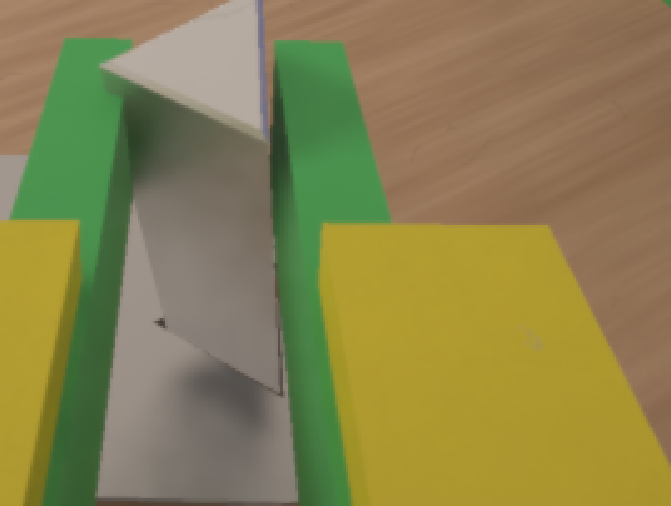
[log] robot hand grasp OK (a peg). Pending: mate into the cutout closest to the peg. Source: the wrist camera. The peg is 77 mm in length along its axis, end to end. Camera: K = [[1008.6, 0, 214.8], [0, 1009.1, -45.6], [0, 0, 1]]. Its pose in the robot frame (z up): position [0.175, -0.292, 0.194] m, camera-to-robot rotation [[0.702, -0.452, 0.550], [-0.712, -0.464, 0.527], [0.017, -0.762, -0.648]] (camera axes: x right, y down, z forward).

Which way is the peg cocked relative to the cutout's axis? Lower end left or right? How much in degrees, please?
Right, 4°
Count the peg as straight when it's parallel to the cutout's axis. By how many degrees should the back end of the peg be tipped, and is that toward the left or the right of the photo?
4°, toward the right.
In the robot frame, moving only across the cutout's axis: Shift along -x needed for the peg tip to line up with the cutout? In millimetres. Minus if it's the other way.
-4.0
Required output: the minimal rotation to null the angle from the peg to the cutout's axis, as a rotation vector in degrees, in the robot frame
[-2, 9, 0]
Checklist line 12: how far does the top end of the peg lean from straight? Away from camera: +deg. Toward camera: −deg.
-8°
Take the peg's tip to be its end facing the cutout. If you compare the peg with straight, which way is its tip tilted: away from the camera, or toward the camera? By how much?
Away from the camera, 8 degrees
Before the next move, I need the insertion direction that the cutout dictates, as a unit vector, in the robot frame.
[0.00, 0.00, -1.00]
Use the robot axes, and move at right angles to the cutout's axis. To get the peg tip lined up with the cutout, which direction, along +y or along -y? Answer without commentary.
+y
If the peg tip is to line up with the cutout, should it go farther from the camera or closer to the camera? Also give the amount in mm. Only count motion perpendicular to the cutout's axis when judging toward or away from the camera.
Farther, 5.6 mm
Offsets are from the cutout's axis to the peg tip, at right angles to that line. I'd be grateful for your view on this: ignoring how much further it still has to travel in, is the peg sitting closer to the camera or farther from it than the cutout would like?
closer
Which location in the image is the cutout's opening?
[238, 324]
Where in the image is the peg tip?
[240, 330]
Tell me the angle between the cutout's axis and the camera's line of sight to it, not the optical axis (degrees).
30°
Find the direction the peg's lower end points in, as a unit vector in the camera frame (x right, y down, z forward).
[0.06, 0.66, 0.75]
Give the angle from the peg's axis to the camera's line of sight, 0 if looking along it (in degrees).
21°
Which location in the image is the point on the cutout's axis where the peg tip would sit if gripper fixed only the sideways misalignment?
[240, 299]
